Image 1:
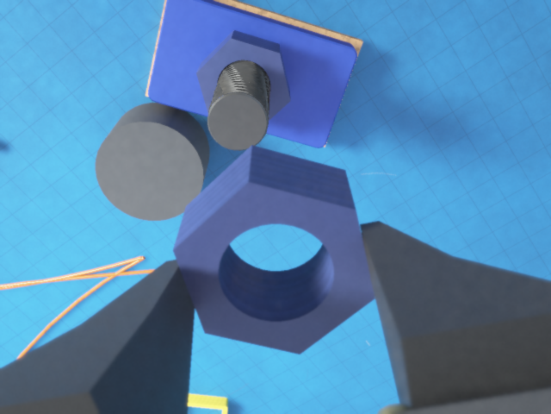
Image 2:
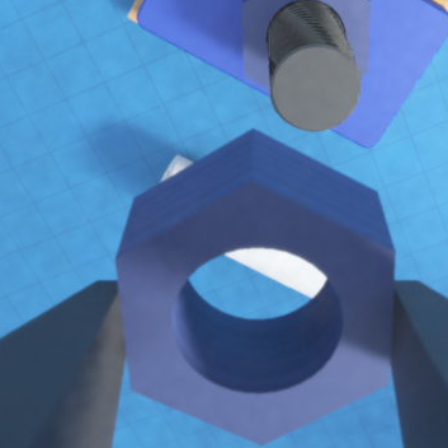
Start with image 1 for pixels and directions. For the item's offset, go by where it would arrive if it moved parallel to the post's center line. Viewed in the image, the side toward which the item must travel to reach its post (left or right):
Left
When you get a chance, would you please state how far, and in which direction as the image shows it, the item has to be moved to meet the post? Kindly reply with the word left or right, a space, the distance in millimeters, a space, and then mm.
left 14.0 mm
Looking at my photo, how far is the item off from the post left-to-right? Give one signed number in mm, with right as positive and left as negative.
+14.0 mm
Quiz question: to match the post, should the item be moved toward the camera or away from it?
Away from it
